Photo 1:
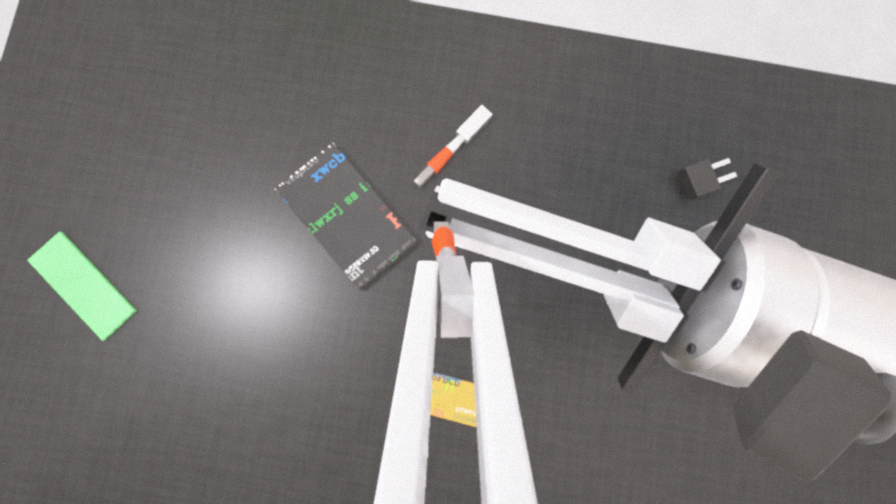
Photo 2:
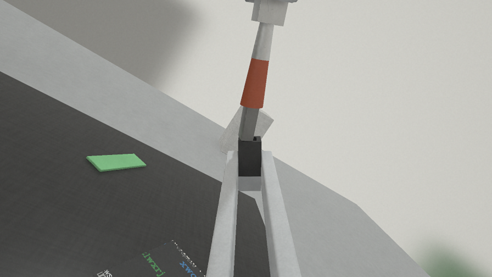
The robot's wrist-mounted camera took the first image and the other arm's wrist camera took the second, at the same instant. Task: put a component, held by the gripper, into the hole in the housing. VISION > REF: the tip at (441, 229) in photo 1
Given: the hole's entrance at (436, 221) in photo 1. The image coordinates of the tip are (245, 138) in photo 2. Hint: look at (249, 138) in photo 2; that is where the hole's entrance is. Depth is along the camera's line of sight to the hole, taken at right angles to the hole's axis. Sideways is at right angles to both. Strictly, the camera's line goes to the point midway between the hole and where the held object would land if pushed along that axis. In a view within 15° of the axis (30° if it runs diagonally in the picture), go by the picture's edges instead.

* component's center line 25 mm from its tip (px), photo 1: (444, 247)
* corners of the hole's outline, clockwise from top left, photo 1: (430, 210), (446, 216), (441, 231), (425, 225)
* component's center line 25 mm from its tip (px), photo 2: (254, 87)
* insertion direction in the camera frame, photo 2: [0.00, 0.97, 0.25]
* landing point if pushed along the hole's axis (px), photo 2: (245, 140)
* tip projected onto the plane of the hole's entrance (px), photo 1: (441, 228)
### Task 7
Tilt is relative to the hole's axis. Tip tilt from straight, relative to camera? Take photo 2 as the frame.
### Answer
9° away from the camera.
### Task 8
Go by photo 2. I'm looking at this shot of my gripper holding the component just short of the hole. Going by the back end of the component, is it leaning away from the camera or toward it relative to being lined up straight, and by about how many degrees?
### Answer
Toward the camera, 9°
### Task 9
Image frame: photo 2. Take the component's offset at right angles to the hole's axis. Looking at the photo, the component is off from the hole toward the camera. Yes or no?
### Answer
Yes
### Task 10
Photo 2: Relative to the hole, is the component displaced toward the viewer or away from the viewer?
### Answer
Toward the viewer
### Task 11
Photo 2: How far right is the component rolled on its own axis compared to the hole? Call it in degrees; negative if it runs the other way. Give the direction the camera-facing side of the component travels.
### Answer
17
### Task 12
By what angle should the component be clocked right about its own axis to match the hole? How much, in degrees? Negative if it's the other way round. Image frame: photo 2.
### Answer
-17
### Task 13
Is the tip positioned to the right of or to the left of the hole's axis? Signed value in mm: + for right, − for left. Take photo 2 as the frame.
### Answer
-2.1
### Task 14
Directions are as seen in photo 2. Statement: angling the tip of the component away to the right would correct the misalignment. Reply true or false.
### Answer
true
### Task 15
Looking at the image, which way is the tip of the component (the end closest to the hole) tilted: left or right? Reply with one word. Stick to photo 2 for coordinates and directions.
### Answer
left
